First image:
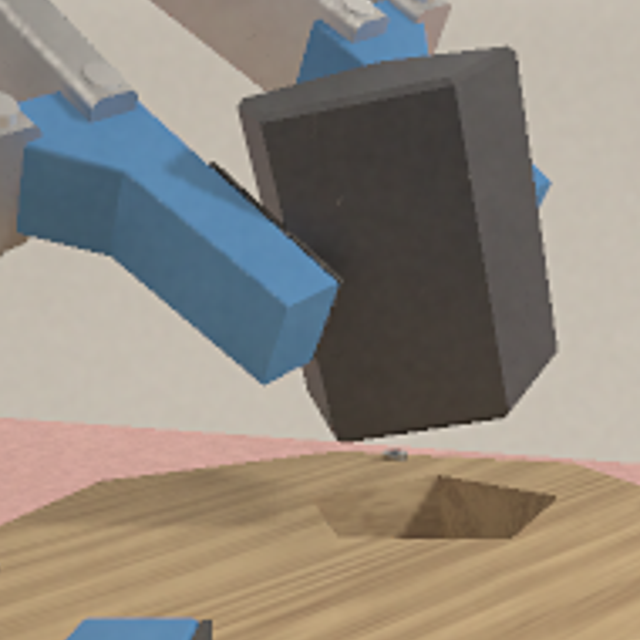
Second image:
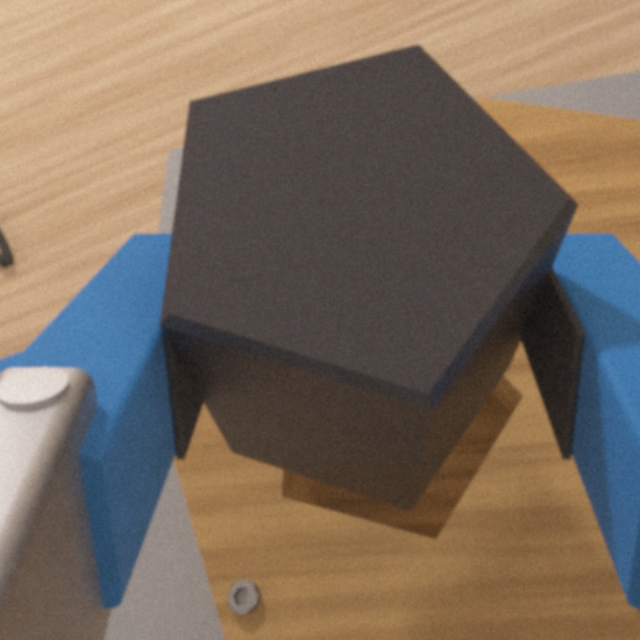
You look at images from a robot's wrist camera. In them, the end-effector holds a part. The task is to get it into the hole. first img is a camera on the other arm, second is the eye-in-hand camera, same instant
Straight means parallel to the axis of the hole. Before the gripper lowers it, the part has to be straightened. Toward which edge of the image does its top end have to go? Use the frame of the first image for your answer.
Right

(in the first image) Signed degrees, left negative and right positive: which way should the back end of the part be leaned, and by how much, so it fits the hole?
+10°

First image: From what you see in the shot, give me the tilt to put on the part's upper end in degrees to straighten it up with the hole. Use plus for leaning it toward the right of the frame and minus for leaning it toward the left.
10°

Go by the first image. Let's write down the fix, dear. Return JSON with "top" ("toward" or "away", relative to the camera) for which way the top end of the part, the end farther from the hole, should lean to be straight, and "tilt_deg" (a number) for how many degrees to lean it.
{"top": "away", "tilt_deg": 9}
